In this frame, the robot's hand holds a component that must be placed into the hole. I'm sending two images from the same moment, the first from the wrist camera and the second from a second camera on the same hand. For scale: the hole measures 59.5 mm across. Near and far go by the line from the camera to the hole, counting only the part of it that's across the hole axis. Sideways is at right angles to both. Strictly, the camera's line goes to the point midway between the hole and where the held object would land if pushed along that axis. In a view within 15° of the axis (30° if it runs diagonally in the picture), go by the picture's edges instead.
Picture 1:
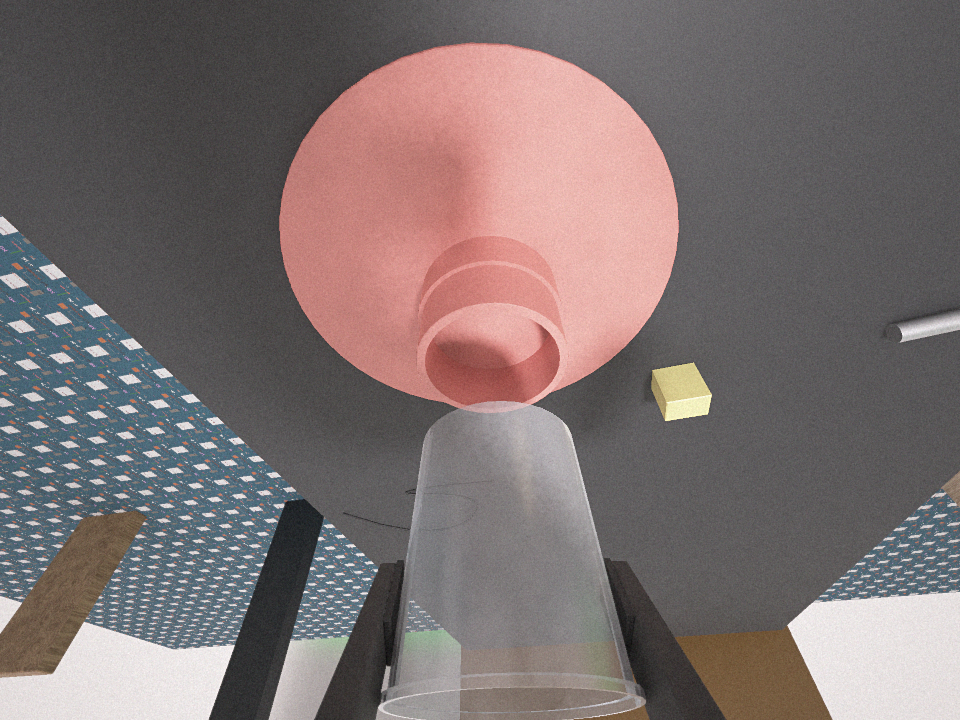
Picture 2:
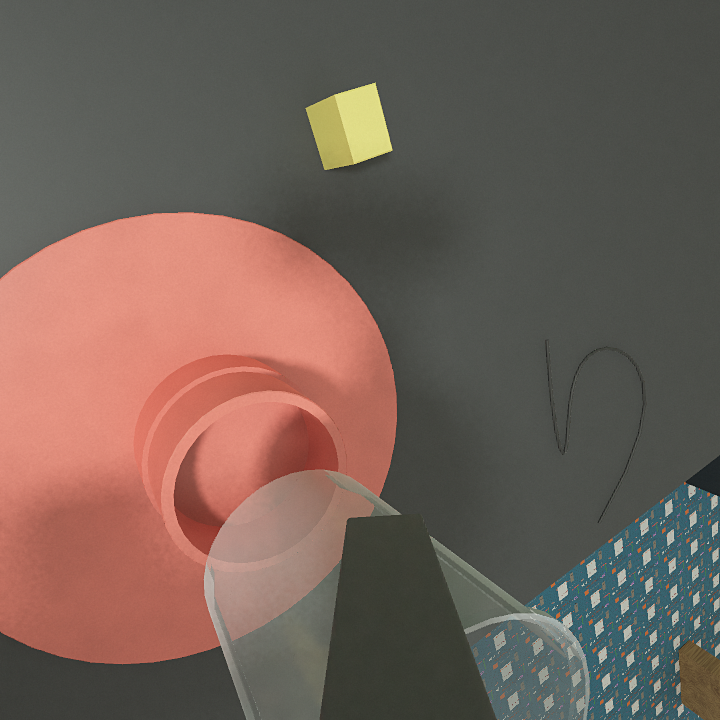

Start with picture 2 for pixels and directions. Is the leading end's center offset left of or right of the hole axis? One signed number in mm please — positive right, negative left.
-5

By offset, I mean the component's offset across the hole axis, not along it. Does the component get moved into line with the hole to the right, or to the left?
right
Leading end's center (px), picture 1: [497, 449]
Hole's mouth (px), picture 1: [492, 365]
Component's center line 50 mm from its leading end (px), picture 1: [506, 612]
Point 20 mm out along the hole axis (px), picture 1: [494, 399]
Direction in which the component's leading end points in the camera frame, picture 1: [-0.01, -0.69, 0.72]
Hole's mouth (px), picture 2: [262, 484]
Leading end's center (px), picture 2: [300, 559]
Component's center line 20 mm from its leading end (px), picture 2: [332, 603]
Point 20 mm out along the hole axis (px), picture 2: [282, 509]
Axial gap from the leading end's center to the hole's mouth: 47 mm
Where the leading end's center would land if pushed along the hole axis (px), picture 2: [246, 488]
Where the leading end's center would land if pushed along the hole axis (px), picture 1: [492, 356]

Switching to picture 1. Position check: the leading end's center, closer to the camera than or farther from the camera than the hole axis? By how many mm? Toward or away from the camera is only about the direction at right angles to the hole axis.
Closer, 5 mm

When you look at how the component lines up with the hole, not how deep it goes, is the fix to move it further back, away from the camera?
Yes
